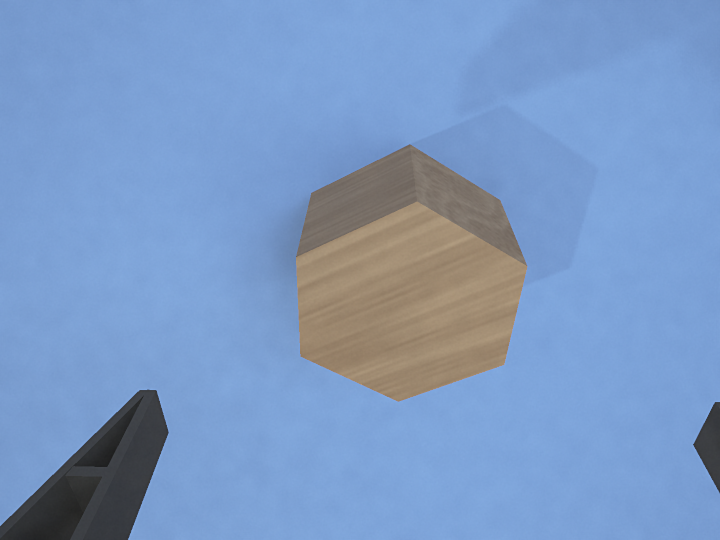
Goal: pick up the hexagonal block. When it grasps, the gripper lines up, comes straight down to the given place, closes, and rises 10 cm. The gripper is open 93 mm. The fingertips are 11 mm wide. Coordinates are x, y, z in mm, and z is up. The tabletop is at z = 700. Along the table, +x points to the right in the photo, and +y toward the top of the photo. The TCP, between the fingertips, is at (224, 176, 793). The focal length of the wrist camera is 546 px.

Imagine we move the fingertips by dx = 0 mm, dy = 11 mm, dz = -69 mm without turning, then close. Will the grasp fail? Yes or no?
Yes

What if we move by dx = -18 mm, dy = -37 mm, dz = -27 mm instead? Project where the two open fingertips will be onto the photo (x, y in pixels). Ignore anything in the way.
(157, 428) and (526, 437)

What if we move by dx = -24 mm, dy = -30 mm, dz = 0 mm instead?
(77, 509) and (531, 522)
